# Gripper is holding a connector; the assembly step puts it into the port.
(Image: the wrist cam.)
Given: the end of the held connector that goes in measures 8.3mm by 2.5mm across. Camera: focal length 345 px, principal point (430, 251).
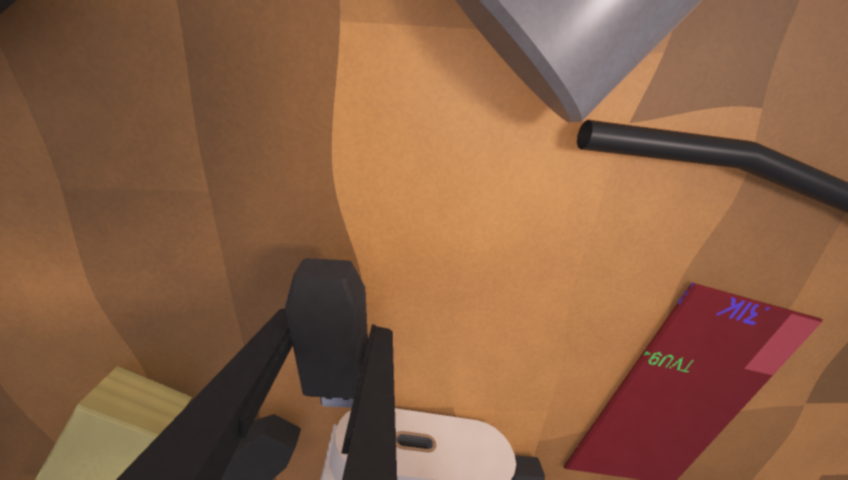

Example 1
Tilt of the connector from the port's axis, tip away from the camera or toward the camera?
away
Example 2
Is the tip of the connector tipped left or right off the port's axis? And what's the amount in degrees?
right, 12°
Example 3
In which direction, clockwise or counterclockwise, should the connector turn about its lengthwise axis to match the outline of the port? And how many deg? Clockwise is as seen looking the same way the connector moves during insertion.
counterclockwise, 4°
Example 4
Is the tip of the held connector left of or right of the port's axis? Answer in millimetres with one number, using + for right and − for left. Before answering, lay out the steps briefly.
Tip at (339, 402), port at (414, 441)
Gap along the axis ≈ 7.3 mm
Pushed straight in, it lands at (334, 425)
Its miss has a component of 81.7 px left
Scale that way ≈ 4.31 px/mm
Offset = 81.7 / 4.31 = 19.0 mm
Answer: -19.0
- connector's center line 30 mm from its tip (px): (326, 295)
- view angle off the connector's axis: 36°
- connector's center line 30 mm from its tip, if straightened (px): (367, 288)
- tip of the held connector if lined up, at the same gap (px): (423, 420)
